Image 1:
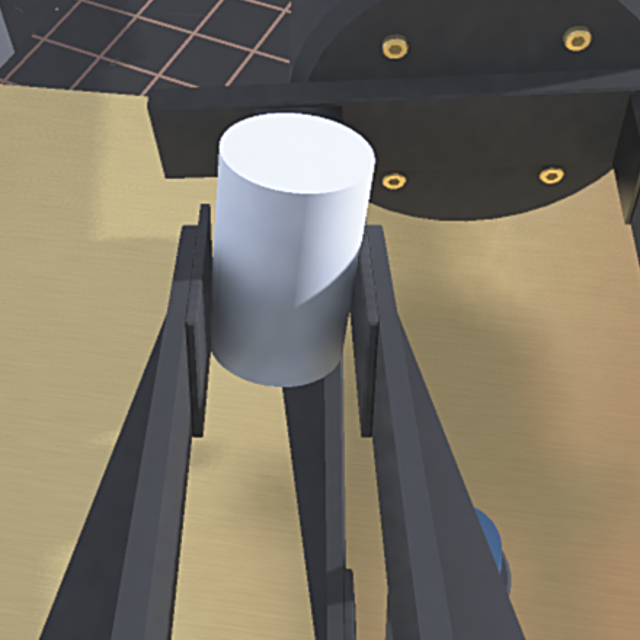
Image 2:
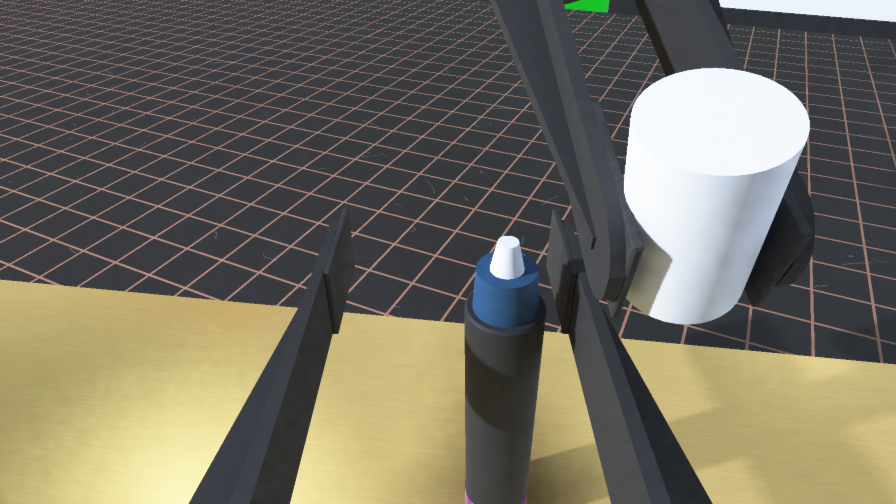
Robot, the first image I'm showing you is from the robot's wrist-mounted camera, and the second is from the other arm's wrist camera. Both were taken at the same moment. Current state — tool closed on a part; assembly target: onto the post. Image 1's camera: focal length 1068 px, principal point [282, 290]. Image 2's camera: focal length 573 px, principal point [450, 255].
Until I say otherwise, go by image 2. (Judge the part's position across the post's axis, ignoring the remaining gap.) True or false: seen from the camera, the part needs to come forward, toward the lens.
False
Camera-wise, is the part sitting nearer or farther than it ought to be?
nearer
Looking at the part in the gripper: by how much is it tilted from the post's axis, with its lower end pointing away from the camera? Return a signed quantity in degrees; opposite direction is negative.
17
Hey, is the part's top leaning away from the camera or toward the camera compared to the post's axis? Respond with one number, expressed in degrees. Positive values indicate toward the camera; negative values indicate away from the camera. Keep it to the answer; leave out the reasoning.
17
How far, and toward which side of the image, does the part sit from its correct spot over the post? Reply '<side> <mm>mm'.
right 31mm
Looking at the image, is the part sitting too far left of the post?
No
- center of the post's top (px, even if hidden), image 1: [458, 523]
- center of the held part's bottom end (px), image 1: [275, 342]
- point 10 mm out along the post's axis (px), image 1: [463, 490]
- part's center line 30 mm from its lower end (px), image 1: [295, 165]
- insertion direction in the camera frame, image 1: [0.06, 0.61, 0.79]
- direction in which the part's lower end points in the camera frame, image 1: [-0.09, 0.79, 0.61]
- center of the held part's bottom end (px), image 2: [677, 273]
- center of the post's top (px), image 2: [508, 241]
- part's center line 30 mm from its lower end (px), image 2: [713, 131]
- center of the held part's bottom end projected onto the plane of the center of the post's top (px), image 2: [664, 318]
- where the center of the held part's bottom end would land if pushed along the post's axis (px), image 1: [279, 379]
